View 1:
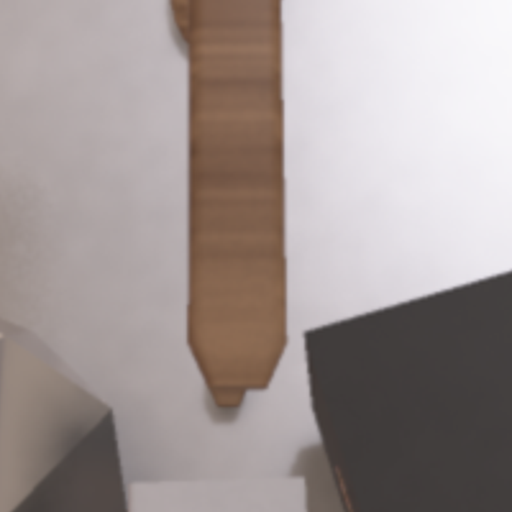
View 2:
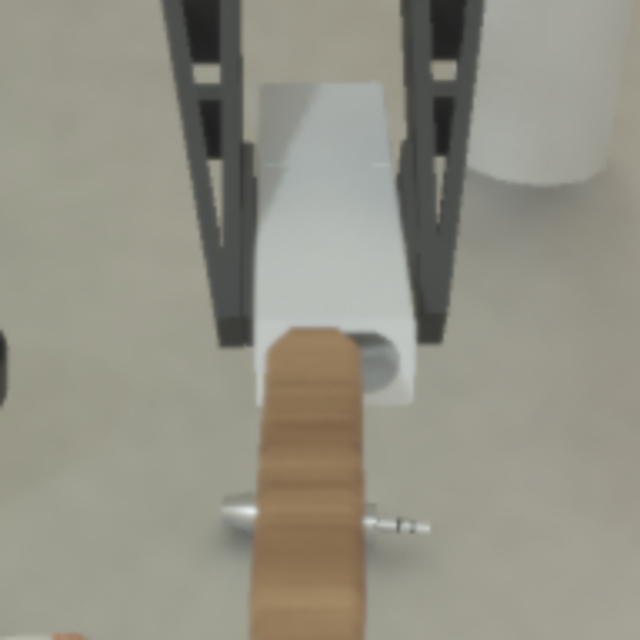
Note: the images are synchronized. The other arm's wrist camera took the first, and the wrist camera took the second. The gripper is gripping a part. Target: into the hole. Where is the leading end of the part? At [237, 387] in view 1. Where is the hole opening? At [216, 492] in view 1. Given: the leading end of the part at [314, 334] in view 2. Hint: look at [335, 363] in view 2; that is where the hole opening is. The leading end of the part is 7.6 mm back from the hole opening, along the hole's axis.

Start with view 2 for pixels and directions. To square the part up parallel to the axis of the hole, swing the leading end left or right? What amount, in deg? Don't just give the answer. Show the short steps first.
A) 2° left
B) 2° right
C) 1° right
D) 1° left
Leading end at [314, 334]
30 mm back along its center line: [309, 512]
If it were straight, that would be at [321, 517]
The difference has a component of 11.7 px left
At about 12.55 px/mm, that's 11.7 / 12.55 = 0.9 mm
Its back end leans asin(0.9 / 30) = 2° that way, so its leading end points right
Answer: A
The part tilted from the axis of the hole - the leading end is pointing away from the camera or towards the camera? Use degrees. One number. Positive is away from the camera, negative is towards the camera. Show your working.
If it were straight, the part would be seen about 29° from end-on
It's seen about 28° from end-on
Its back end leans 29 - 28 = 1° towards the camera, so its leading end points away from the camera
Answer: +1
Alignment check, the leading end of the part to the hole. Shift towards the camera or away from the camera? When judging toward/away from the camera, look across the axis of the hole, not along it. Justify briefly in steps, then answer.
View 2: leading end at [314, 334], hole at [335, 363]
View 1: leading end at [237, 387], hole at [216, 492]
Let g be the gap along the axis, d the offset away from view 2's camera, and s the offset to the right in view 2
s ≈ -1.9 mm
In view 2 it looks -2.7 mm out along the axis: 0.5 g + 0.87 d + 0.01 s = -2.7
In view 1 it looks 9.0 mm out along the axis: 0.97 g - 0.22 d + 0.01 s = 9.0
Solving: g = 7.6 mm, d = -7.5 mm
Answer: away
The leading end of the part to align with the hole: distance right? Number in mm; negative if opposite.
+1.9
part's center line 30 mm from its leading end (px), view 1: [235, 75]
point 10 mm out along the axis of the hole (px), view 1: [212, 386]
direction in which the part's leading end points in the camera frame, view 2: [0.00, -0.48, 0.88]
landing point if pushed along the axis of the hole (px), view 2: [312, 296]
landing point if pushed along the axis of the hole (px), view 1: [241, 472]
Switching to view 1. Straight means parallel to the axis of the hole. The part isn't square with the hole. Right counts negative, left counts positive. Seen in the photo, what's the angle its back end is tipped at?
-2°
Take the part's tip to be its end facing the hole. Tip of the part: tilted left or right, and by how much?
Left by 2°
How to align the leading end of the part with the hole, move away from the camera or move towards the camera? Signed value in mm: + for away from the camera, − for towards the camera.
+7.4
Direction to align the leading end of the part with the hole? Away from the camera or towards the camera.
away
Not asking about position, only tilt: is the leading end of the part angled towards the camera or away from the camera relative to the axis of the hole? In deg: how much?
away, 1°
